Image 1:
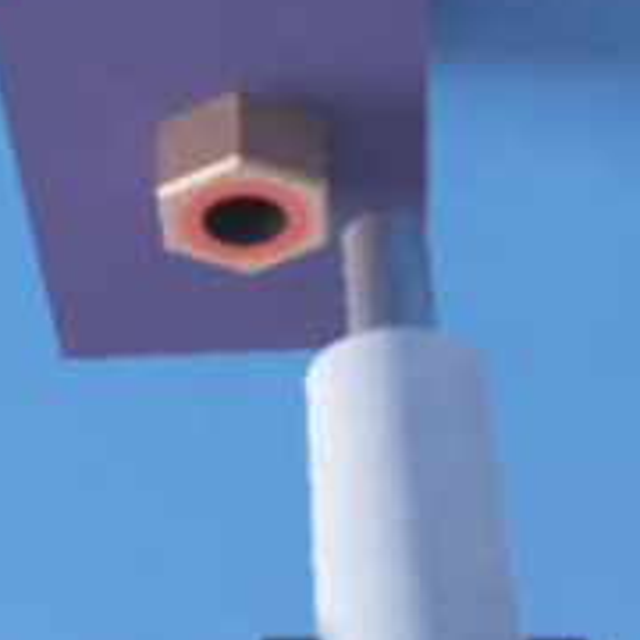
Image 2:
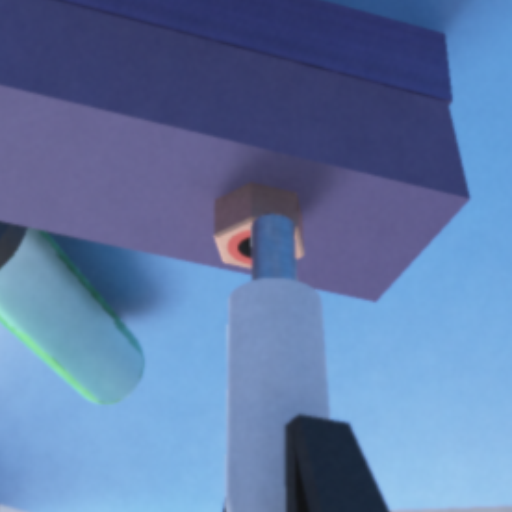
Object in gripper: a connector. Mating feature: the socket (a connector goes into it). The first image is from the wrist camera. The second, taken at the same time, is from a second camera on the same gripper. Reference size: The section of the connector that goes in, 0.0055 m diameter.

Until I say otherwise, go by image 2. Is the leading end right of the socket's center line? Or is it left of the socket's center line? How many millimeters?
right, 2 mm
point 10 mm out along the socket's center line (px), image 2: (260, 317)
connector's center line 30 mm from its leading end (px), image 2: (280, 479)
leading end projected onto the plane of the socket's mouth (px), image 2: (272, 206)
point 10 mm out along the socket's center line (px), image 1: (246, 353)
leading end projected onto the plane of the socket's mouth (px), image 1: (382, 198)
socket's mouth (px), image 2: (259, 247)
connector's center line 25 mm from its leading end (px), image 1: (417, 613)
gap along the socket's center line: 2 mm
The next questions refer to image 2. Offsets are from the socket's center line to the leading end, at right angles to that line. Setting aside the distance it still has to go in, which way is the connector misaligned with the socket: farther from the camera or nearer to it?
Nearer
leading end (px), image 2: (272, 221)
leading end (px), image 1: (384, 226)
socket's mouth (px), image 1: (244, 220)
